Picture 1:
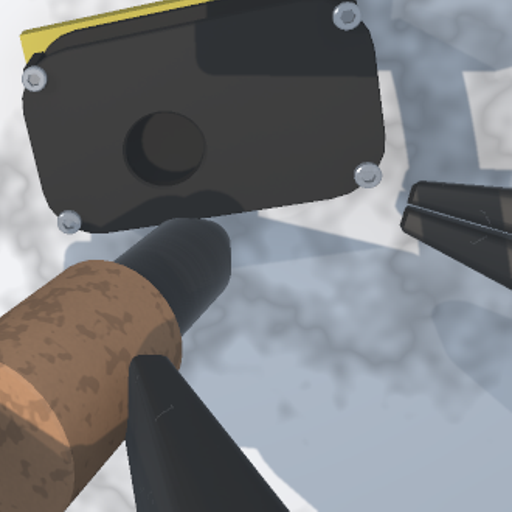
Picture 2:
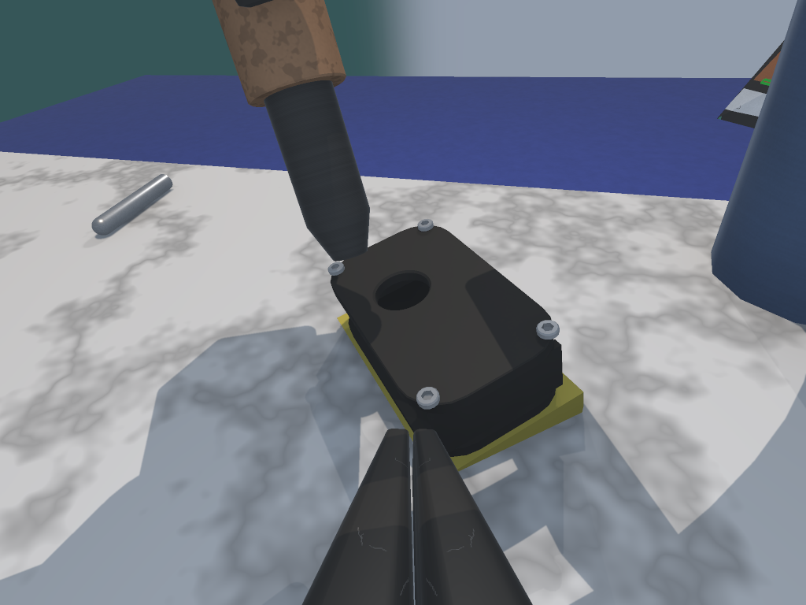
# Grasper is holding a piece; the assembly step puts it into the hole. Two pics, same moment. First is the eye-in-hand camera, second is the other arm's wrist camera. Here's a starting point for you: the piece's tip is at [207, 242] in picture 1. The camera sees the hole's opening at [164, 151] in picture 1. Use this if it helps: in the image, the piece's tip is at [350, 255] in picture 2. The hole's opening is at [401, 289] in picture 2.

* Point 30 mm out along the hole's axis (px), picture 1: [164, 194]
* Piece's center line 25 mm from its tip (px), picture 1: [163, 282]
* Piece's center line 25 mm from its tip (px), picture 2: [324, 174]
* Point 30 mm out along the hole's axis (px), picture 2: [379, 219]
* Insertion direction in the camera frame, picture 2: [0.23, 0.73, 0.65]
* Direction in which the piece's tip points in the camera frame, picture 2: [0.27, 0.92, 0.28]
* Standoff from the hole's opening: 27.6 mm
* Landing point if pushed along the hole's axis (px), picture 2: [374, 318]
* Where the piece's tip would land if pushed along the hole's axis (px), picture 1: [202, 196]

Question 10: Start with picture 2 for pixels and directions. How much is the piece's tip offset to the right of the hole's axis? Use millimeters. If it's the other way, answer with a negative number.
-12.4

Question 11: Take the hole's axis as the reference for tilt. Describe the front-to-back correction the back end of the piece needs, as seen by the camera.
Leaning toward the camera

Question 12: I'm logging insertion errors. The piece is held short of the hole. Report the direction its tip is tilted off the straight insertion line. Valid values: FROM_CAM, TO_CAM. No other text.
TO_CAM

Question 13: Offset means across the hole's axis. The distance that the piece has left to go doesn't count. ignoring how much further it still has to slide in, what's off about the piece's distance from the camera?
it's too close

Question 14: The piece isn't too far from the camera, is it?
No, it isn't.
